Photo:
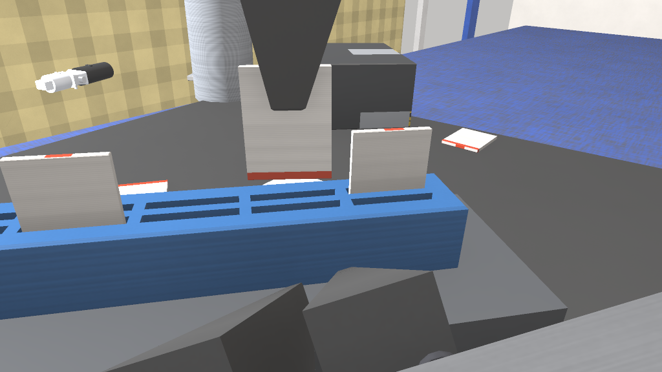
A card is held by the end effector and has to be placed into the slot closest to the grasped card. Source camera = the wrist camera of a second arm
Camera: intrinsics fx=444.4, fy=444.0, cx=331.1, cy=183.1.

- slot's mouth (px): [294, 195]
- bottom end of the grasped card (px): [290, 178]
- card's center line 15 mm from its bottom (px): [287, 128]
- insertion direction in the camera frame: [-0.02, 0.89, 0.45]
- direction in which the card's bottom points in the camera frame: [0.00, 0.91, 0.42]
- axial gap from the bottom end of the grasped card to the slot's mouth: 6.3 mm
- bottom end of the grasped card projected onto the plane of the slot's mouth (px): [290, 197]
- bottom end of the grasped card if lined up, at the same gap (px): [293, 176]

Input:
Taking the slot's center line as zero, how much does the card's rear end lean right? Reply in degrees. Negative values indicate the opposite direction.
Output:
-1

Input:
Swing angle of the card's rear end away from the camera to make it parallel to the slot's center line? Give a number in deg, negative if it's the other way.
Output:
-2

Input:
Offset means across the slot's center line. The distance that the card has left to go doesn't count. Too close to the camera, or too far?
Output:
Too close.

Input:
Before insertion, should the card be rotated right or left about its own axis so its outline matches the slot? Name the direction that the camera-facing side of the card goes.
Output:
right

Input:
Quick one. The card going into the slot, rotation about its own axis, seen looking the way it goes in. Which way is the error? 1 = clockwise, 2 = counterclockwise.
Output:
1

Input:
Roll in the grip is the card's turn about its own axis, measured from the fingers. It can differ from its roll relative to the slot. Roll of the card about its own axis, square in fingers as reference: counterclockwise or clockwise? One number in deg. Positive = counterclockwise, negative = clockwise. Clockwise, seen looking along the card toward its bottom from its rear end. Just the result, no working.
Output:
-9

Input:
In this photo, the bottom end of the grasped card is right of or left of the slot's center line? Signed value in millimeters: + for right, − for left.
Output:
-1.1

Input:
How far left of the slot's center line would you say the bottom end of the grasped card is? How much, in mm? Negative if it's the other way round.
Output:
1.1
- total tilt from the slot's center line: 2°
